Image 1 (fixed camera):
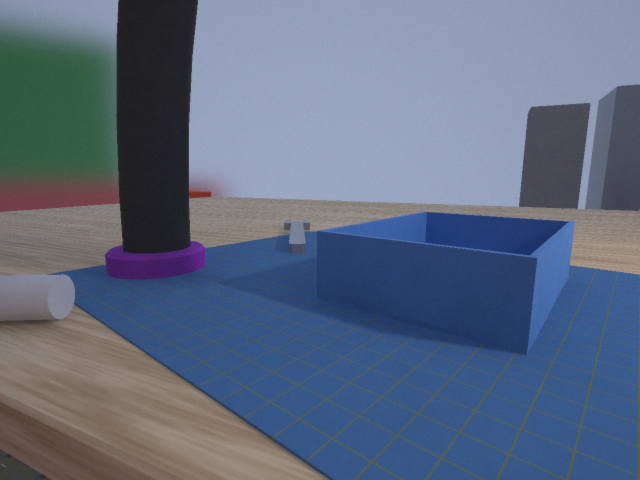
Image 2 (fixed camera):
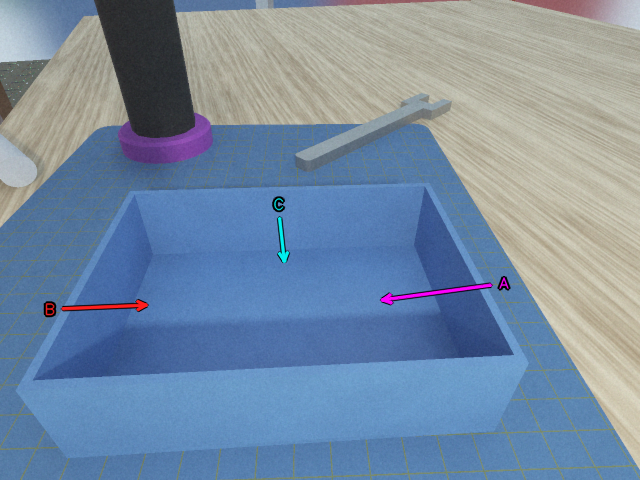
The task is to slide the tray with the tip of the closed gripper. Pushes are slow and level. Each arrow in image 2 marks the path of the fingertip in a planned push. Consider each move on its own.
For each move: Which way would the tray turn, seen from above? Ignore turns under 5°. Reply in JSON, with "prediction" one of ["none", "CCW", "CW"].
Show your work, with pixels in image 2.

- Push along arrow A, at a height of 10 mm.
Center of mass: [285, 303]
Path: [490, 285] to [382, 299]
The line of the push goes through the center of mass.
That leaves almost no lever to turn it.
Answer: {"prediction": "none"}

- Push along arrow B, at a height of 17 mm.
Center of mass: [285, 303]
Path: [63, 308] to [145, 305]
Looking along the push, its line passes 4 mm left of the center of mass.
That leaves almost no lever to turn it.
Answer: {"prediction": "none"}
